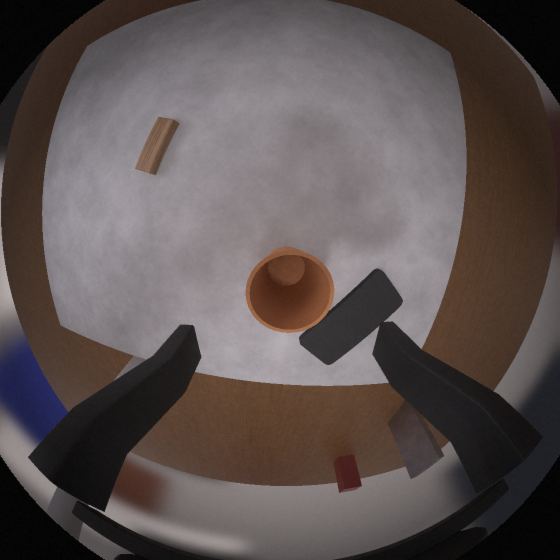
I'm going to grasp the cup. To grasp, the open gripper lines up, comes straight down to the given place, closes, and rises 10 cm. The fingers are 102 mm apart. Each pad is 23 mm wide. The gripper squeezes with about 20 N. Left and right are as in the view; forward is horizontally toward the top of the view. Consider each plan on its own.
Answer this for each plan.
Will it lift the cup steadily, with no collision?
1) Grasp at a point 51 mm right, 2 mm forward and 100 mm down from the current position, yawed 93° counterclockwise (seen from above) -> No.
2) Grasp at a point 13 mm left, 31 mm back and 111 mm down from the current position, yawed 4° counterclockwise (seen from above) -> No.
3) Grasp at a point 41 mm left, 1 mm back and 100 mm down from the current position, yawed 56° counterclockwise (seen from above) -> No.
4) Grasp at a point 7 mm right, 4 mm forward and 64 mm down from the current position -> No.
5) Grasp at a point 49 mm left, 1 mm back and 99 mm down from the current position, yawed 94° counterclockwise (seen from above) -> No.
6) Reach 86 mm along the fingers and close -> Yes.
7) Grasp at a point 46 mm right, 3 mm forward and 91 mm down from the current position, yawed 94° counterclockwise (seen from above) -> No.
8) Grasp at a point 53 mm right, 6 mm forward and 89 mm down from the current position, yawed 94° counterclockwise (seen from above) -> No.
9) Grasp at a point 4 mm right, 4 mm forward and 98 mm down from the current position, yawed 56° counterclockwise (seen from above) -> Yes.
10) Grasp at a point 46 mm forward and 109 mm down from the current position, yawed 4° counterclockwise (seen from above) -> No.
